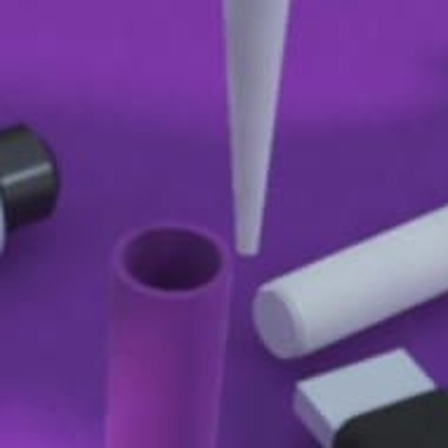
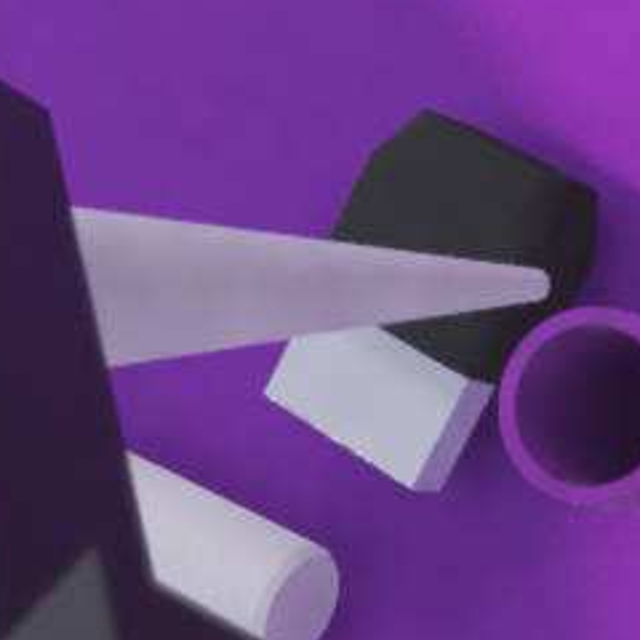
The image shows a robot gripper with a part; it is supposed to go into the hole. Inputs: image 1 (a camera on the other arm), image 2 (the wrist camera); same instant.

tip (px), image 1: (247, 250)
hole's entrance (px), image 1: (172, 259)
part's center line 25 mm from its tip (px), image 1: (255, 19)
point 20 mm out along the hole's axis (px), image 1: (182, 100)
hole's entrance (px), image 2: (589, 405)
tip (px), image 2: (536, 284)
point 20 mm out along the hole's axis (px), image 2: (445, 372)
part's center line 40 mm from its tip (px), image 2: (152, 288)
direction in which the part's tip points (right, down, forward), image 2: [0.77, 0.01, 0.64]
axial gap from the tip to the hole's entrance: 3.4 mm
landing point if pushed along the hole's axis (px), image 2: (558, 291)
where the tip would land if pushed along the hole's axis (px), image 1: (244, 274)

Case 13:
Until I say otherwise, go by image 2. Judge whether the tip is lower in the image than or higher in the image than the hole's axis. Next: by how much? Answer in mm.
higher, 7.2 mm

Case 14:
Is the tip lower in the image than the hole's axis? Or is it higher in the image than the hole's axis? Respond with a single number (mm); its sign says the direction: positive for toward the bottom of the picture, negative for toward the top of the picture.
-7.2

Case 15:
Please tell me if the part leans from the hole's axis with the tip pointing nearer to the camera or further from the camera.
nearer

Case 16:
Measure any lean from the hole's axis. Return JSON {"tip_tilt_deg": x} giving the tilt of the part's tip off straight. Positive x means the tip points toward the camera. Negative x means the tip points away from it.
{"tip_tilt_deg": 4}

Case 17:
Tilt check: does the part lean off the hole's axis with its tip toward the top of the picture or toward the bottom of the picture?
up

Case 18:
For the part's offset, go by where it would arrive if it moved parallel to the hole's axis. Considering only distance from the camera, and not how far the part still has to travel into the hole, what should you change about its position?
Move it closer to the camera

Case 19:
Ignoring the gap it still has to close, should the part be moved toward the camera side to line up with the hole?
Yes

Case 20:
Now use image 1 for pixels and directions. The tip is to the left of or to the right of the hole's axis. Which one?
right

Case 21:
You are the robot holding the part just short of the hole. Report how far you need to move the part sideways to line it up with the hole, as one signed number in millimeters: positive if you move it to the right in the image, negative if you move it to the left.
-8.2 mm

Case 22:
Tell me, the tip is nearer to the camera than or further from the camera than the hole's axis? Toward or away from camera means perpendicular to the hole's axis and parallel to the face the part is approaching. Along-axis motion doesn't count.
nearer

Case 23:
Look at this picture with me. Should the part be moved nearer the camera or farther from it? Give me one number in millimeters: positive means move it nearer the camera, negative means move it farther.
-1.9 mm

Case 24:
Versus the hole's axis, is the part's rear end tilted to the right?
no
